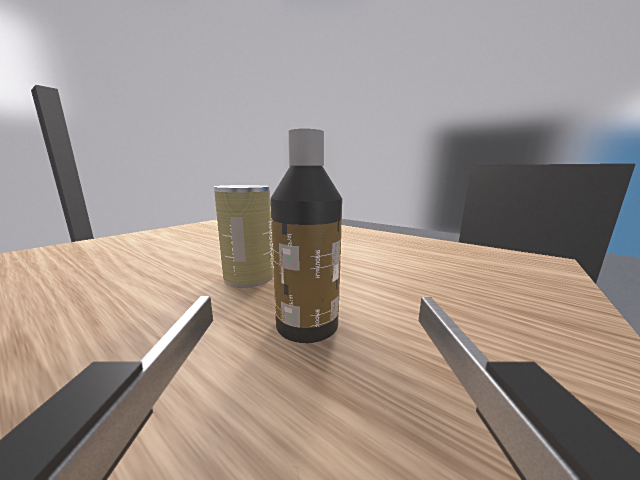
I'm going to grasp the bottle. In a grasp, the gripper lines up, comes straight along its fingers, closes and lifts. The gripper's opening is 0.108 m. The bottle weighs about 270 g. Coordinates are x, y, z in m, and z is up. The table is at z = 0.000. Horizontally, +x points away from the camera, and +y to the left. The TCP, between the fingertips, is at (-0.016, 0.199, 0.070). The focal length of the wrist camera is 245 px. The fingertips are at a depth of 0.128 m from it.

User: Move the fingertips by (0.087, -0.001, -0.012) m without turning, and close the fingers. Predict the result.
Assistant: It's held firmly, and lifts cleanly.
